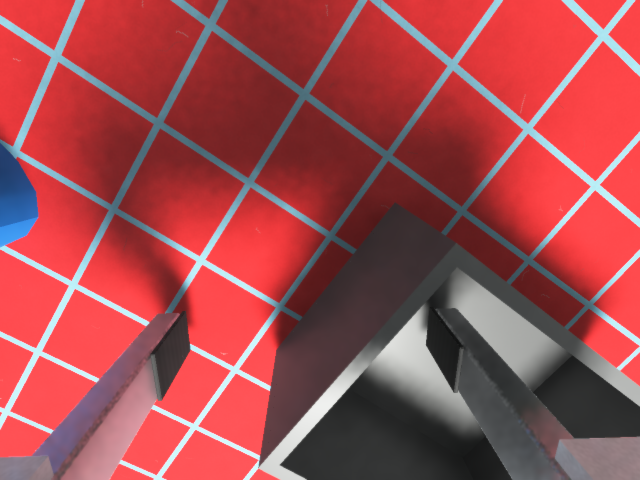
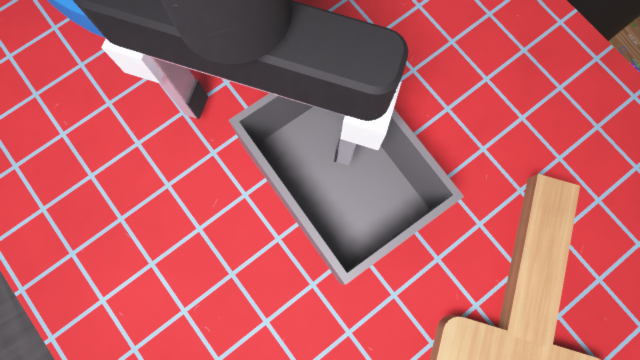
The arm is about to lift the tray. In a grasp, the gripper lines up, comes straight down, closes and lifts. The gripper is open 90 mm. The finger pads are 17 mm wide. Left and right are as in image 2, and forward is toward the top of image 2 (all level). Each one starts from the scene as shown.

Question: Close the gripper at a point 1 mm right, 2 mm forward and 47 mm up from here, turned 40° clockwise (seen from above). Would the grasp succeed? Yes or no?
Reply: No

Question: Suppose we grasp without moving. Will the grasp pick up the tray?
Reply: Yes

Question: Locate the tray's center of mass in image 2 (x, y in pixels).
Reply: [341, 171]

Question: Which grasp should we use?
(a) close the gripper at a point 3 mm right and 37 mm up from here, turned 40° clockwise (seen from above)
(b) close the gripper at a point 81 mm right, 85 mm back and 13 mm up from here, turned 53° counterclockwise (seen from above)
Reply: (a)

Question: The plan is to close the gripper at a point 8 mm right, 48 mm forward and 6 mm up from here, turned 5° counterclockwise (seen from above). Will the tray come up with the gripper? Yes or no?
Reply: No

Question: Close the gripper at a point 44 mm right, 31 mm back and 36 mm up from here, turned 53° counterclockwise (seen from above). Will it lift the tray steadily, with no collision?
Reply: Yes

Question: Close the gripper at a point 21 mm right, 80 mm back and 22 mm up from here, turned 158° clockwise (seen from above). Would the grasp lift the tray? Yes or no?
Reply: No

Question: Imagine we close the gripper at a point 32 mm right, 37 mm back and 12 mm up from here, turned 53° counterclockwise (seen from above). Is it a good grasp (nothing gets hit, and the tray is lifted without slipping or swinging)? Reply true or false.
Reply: false

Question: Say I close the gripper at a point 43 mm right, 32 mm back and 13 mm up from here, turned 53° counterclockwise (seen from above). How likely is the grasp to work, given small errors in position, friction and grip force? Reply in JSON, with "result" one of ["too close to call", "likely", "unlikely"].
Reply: {"result": "likely"}
